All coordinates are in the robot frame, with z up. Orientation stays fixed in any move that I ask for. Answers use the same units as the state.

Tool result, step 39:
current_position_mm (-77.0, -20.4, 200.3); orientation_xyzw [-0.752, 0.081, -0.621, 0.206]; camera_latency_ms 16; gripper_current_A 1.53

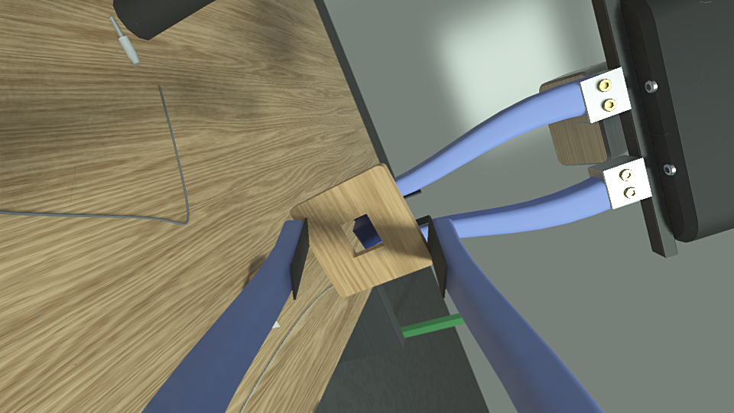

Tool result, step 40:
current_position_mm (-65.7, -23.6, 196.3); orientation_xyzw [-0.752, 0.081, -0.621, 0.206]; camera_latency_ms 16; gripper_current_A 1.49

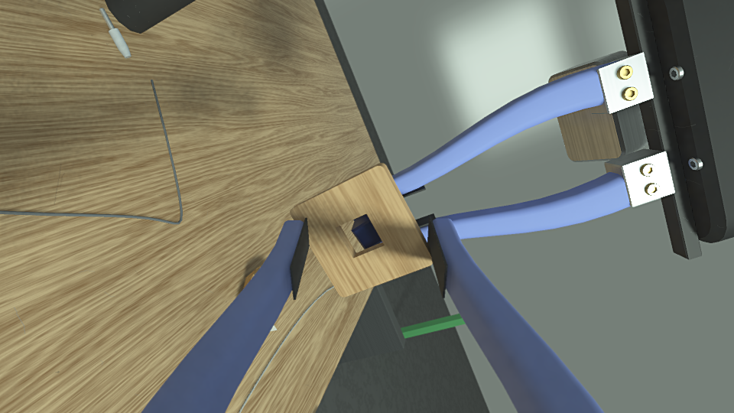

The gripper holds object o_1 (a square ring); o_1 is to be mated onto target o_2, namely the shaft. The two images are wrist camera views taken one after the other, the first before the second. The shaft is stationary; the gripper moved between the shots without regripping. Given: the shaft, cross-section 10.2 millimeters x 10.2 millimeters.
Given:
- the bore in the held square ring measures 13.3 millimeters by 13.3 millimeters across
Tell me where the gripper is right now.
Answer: (-65.7, -23.6, 196.3)
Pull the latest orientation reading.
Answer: [-0.752, 0.081, -0.621, 0.206]
